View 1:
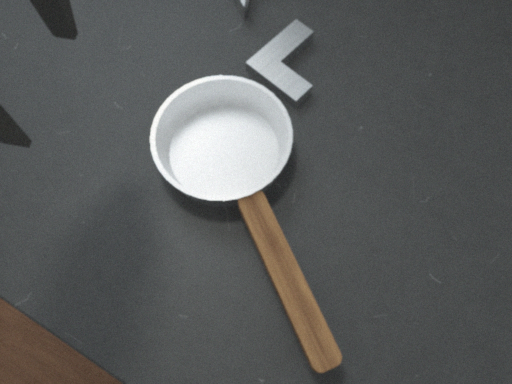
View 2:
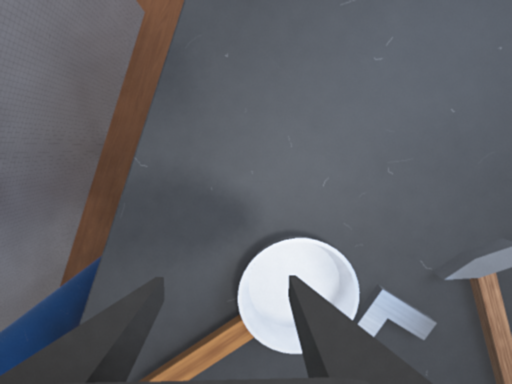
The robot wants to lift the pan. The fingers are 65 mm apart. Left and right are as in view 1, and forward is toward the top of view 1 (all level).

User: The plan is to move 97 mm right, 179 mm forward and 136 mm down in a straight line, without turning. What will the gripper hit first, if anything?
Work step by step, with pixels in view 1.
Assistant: Path of the gripper's tip: [44, 86] to [241, 13]
Height above the table: 167 mm to 31 mm
Nothing is in the way.
Answer: Nothing
